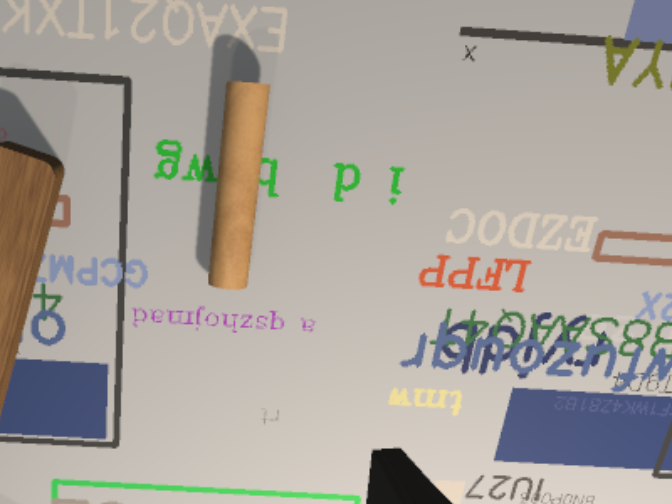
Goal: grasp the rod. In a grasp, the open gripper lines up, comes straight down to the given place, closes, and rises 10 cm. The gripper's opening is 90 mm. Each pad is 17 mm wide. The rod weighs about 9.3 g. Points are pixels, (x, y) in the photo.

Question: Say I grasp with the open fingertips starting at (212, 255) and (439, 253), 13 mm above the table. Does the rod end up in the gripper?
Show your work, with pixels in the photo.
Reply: Way in: clear.
The fingers overlap it by 4 mm from their tips.
They only catch its edge, so the first finger pushes it aside.
Answer: No
